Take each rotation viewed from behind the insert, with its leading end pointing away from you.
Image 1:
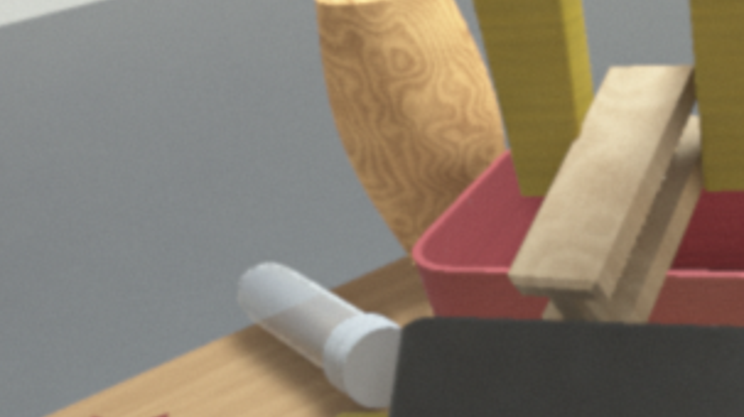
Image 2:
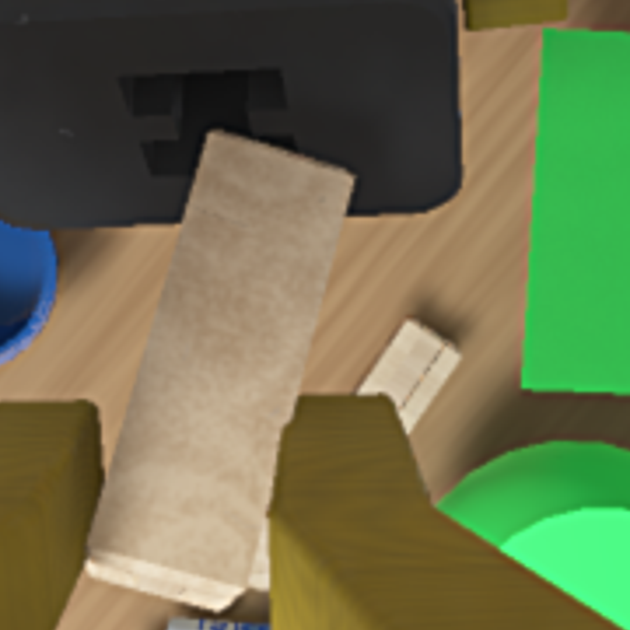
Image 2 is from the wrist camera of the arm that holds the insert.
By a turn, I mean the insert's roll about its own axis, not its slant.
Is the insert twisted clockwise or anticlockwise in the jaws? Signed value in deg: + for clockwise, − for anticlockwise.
12
